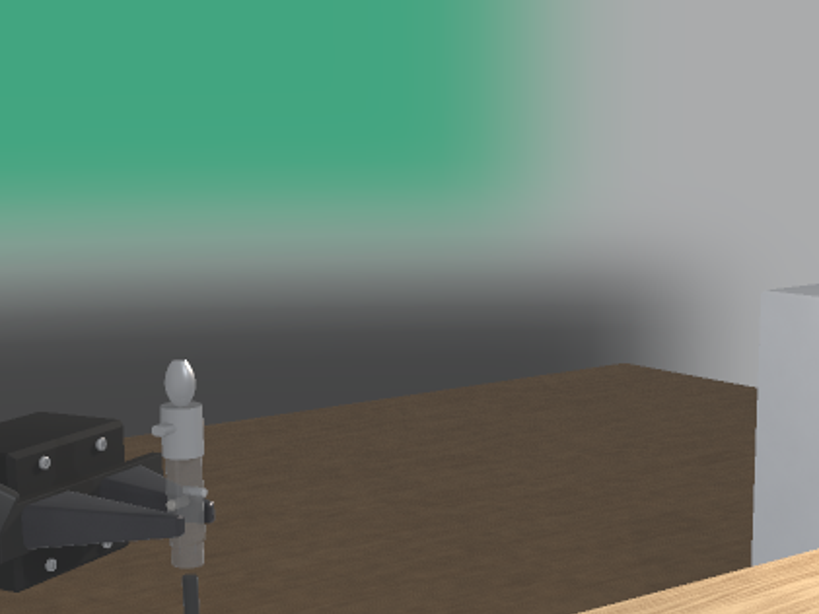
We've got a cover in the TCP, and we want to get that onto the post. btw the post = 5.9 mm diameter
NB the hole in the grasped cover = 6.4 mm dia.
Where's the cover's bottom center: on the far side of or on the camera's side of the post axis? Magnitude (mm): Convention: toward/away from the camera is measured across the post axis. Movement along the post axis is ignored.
Unclear from this view: probably between 3.0 mm to the camera's side and 7.0 mm to the far side. A closer look or another angle would help.
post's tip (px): (189, 576)
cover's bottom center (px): (188, 564)
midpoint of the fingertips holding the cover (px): (197, 519)
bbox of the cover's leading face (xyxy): [172, 559, 204, 568]
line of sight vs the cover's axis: 73.0°
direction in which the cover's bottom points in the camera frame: [0.01, 0.98, 0.21]
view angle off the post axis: 72.6°
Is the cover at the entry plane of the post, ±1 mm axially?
no
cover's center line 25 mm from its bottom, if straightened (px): (185, 500)
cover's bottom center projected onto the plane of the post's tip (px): (189, 575)
